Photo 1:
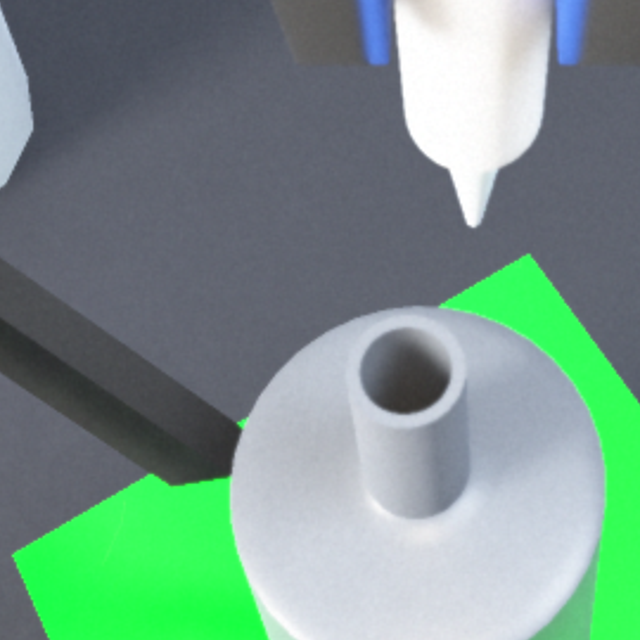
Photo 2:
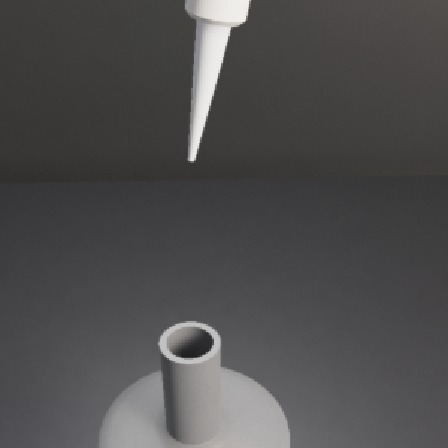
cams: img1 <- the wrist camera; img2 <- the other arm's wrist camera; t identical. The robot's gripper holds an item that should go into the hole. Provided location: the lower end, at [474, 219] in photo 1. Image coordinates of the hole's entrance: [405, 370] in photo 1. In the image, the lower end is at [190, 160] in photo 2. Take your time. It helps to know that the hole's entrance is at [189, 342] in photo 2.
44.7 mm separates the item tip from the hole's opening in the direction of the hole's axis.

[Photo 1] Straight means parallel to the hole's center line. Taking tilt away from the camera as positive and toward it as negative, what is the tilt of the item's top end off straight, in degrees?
-12°
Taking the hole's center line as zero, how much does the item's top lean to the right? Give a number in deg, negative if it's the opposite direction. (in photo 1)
0
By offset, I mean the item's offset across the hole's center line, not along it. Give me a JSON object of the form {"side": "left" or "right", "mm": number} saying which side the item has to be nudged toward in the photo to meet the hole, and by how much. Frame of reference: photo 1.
{"side": "left", "mm": 9.1}
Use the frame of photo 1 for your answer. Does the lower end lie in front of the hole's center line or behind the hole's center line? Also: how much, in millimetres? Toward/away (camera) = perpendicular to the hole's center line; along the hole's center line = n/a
5.1 mm in front
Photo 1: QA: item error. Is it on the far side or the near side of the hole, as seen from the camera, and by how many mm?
Near side, 5.1 mm
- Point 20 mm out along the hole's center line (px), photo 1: [397, 295]
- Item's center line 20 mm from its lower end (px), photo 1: [474, 150]
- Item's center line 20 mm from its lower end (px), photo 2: [206, 68]
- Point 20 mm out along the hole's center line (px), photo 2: [186, 278]
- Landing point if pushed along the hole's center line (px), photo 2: [196, 314]
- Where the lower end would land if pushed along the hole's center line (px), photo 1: [480, 402]
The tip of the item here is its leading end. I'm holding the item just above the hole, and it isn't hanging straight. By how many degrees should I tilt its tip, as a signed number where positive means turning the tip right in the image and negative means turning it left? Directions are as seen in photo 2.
11°
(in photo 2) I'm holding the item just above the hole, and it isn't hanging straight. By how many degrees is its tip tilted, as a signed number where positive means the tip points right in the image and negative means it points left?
-11°
